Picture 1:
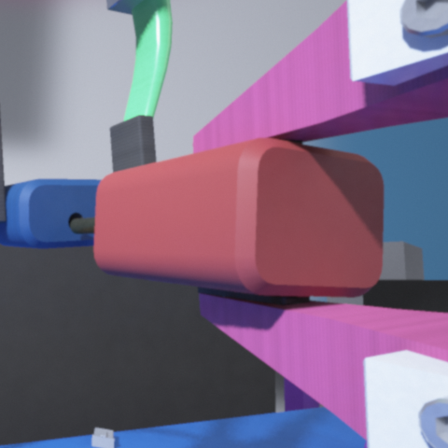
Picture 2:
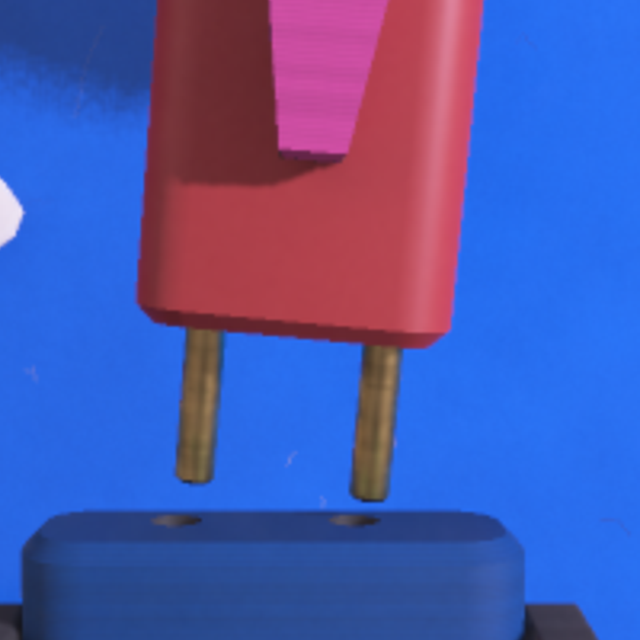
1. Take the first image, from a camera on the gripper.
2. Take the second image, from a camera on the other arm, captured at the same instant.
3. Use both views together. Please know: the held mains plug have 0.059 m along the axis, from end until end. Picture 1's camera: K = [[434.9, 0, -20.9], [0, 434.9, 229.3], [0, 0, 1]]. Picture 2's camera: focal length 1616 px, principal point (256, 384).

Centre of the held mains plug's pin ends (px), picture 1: (105, 228)
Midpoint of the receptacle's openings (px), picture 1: (103, 221)
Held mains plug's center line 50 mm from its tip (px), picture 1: (269, 222)
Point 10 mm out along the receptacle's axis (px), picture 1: (126, 220)
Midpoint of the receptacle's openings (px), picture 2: (265, 520)
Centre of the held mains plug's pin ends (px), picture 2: (280, 490)
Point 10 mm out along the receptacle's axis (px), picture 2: (265, 427)
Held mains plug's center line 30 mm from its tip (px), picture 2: (305, 212)
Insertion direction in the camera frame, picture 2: [0.00, 0.99, 0.12]
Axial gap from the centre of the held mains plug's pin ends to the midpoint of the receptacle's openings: 2.9 mm
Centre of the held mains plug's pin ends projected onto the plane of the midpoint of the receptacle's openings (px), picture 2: (280, 516)
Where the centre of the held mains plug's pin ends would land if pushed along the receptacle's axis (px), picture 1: (98, 228)
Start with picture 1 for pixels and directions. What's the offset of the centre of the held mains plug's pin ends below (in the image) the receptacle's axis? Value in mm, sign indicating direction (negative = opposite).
2.2
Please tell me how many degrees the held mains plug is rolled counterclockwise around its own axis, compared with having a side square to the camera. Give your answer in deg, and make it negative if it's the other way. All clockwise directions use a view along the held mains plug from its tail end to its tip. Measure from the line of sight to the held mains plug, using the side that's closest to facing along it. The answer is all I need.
-6
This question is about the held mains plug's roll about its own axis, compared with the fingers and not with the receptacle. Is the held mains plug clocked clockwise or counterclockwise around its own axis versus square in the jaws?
Clockwise
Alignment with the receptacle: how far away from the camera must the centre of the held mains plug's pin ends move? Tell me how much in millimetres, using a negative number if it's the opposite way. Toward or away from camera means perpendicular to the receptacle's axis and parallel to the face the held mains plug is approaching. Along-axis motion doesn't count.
1.6
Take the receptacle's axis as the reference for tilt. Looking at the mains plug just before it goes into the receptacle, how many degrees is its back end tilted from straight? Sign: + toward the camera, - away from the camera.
+5°
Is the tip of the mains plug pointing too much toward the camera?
No
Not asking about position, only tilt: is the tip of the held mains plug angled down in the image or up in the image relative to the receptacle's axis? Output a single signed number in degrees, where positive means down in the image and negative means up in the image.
1
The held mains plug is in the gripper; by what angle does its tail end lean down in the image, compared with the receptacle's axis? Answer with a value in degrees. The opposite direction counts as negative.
-1
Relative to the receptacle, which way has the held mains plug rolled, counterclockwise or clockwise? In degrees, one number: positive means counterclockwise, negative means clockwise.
-6
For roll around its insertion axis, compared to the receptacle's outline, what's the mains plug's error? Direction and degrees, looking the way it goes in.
Clockwise 6°
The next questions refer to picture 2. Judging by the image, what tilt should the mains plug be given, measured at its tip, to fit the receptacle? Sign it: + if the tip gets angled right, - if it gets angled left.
5°
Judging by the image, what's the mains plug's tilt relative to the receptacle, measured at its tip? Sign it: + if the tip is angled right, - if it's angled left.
-5°
